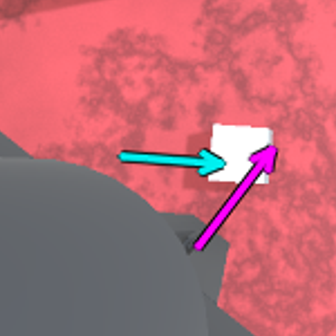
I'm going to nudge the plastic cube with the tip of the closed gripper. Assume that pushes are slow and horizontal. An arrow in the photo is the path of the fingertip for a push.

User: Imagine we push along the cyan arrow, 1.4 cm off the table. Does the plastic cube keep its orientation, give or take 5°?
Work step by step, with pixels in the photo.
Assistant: The push goes from (122, 156) to (220, 163).
In the photo, it goes mostly right.
The center of mass is at (241, 154).
The push's line passes below the center of mass.
Pushing right, below the center of mass, turns it counterclockwise.
Answer: No
